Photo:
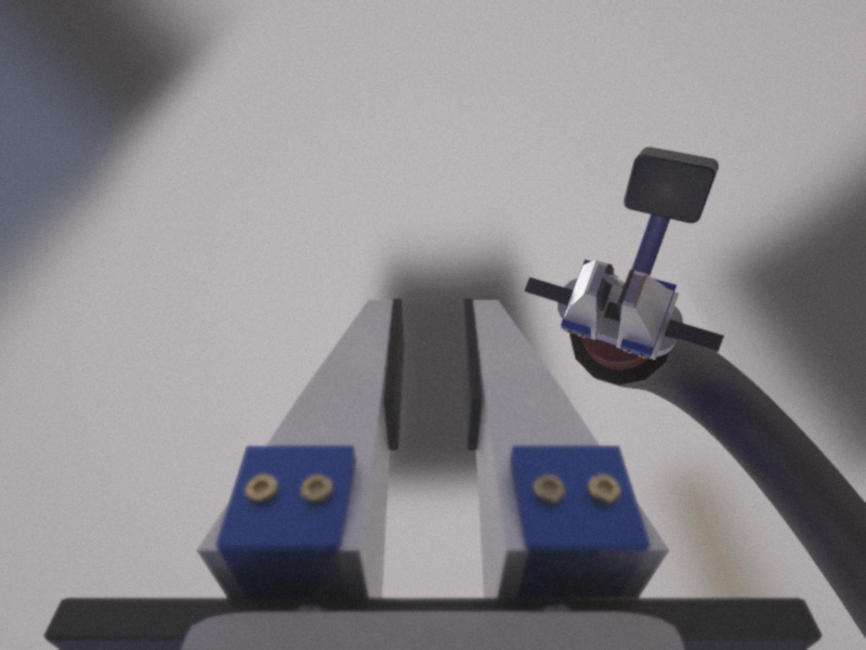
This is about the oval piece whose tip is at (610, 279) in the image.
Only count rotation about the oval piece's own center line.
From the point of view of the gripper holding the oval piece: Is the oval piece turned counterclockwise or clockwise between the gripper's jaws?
Counterclockwise
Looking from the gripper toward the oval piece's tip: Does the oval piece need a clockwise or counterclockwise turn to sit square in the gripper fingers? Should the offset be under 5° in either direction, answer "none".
Clockwise
